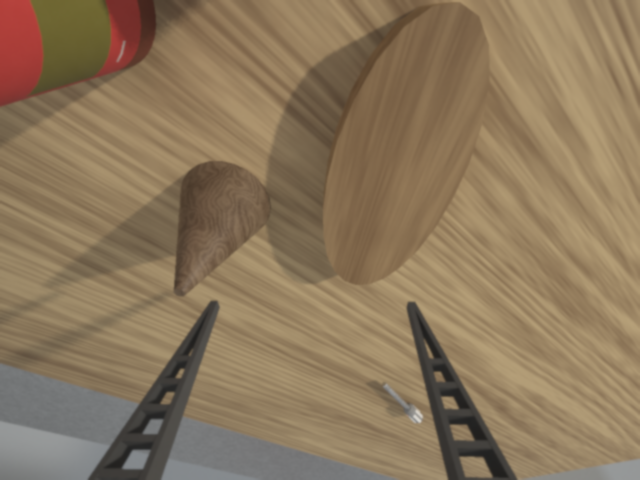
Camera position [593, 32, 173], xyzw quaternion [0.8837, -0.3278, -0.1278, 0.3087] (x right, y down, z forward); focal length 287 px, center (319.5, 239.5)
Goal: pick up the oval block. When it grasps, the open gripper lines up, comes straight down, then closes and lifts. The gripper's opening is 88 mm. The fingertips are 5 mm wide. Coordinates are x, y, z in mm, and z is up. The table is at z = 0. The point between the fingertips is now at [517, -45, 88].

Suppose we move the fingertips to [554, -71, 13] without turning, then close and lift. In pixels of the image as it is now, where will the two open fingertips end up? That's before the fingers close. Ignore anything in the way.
[317, 209] and [453, 208]

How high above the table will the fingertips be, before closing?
13 mm

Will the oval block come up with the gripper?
Yes

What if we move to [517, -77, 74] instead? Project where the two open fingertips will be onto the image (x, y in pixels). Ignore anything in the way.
[272, 311] and [431, 312]

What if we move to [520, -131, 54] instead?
[337, 323] and [465, 324]
